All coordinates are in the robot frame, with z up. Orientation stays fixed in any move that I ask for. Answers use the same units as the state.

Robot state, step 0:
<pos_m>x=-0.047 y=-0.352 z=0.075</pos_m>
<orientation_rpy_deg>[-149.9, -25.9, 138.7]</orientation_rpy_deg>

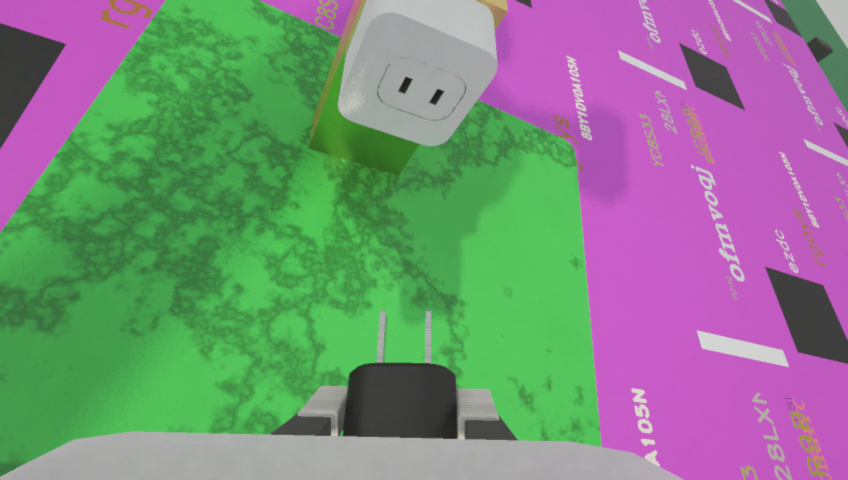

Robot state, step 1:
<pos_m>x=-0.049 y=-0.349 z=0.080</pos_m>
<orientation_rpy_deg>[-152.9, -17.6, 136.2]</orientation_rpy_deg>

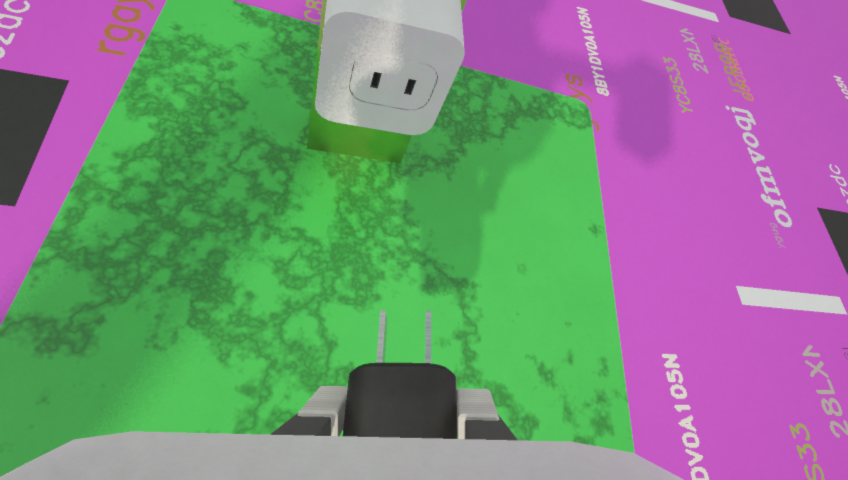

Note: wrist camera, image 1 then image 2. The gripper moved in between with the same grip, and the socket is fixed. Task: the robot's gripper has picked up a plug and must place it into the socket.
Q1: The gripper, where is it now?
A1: x=-0.049 y=-0.349 z=0.080
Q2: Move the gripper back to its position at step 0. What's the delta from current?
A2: x=0.002 y=-0.003 z=-0.005
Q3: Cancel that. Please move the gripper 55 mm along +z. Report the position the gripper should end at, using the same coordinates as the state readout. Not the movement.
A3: x=-0.049 y=-0.349 z=0.135
